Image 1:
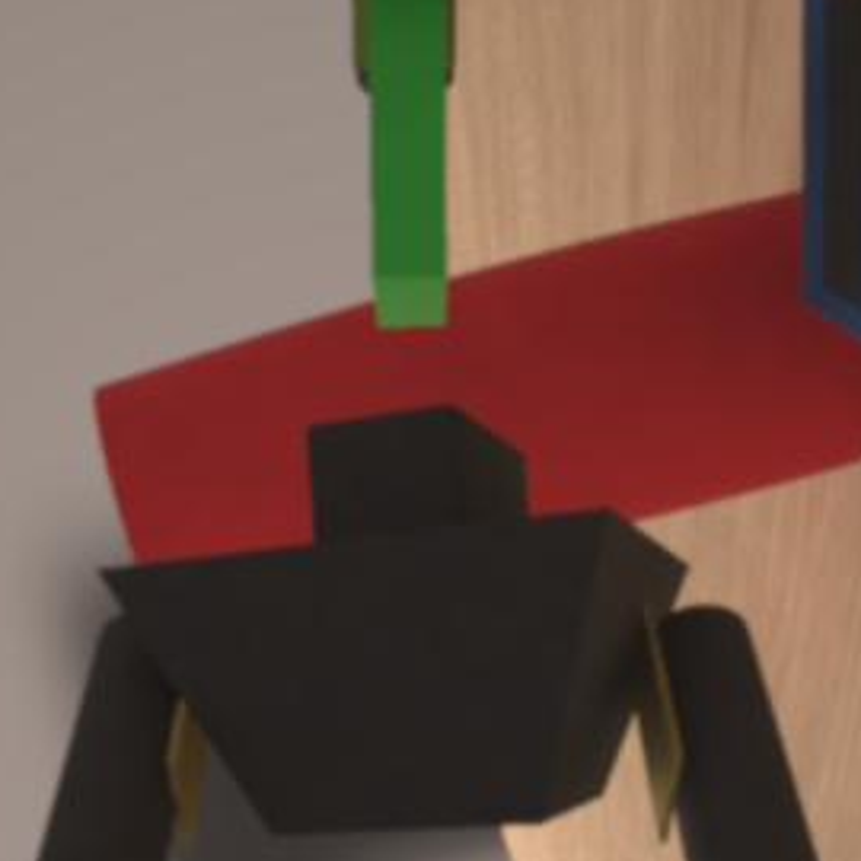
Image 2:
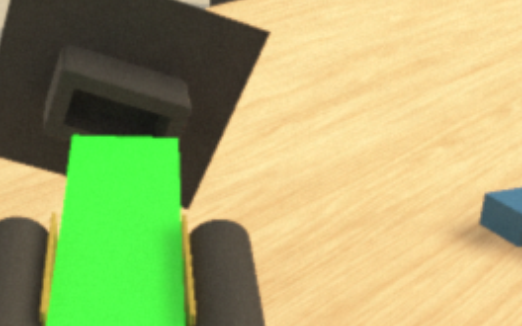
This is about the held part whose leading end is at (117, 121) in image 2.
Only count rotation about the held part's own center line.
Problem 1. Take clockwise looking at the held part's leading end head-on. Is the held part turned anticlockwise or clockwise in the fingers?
clockwise
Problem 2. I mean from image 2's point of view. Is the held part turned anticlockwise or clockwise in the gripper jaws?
clockwise
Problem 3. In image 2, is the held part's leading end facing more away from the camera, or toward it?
toward
